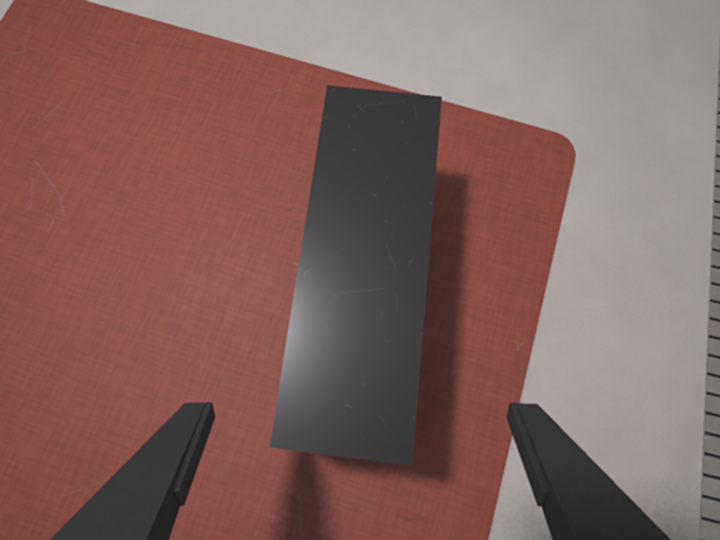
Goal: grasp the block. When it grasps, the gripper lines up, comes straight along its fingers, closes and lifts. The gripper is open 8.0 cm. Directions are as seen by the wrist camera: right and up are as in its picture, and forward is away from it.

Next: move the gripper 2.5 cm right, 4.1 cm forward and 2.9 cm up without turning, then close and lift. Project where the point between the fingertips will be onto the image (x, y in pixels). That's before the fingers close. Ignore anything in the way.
[430, 294]

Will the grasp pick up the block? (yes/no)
no

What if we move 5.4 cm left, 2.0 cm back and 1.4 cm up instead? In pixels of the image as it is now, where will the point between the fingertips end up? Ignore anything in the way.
[126, 375]

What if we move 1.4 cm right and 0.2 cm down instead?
[411, 415]

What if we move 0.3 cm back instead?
[360, 412]

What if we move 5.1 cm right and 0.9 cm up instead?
[548, 375]

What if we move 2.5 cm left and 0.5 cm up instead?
[267, 391]

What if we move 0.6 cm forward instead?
[360, 403]

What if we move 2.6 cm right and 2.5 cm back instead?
[481, 443]

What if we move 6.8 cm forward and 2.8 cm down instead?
[360, 427]
